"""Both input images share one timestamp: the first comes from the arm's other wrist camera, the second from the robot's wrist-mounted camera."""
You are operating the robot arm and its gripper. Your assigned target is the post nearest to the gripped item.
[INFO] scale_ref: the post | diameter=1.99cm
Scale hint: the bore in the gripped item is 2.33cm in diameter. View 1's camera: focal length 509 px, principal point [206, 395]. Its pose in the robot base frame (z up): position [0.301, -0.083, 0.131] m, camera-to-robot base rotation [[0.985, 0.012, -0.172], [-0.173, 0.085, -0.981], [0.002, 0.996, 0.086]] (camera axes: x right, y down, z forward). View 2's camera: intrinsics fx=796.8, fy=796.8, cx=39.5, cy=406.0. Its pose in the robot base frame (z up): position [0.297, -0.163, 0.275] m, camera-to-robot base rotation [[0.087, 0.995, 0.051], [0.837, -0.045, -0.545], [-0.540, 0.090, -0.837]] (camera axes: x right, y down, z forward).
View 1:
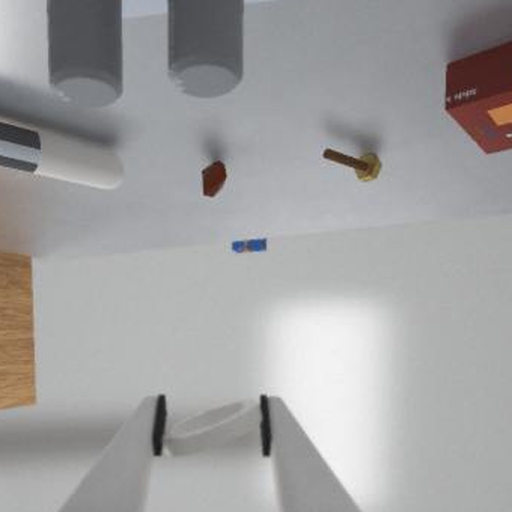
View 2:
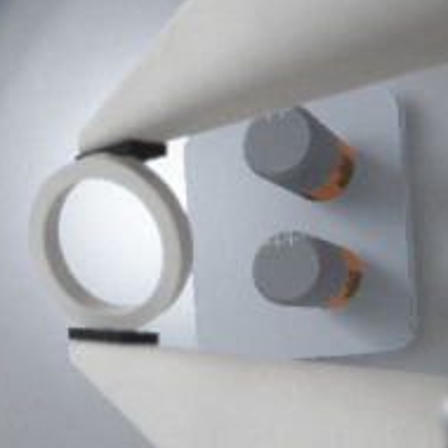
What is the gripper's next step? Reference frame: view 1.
Tilt the gripped item's tail end 21° left and 4° toward the camera, pivoting on its leading end. Move the gripped item 4 mm toward the camera. Then slide it straight on.

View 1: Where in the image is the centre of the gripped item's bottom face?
[208, 418]

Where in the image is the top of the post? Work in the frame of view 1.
[205, 82]

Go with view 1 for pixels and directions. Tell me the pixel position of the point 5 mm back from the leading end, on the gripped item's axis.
[214, 434]

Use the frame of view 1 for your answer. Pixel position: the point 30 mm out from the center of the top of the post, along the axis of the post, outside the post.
[206, 199]

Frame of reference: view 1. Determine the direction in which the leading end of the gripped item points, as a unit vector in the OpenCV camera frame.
[-0.35, -0.92, -0.14]

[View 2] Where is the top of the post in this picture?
[287, 268]

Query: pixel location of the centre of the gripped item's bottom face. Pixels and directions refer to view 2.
[115, 241]

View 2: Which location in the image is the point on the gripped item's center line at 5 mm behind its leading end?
[100, 249]

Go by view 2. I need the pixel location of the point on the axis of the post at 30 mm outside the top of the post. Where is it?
[250, 261]

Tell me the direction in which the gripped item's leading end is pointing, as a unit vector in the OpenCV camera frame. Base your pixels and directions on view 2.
[0.57, -0.42, 0.70]

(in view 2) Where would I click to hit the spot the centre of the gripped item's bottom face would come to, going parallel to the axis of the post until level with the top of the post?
[270, 269]

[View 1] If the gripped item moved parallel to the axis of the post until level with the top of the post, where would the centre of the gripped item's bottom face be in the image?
[207, 90]
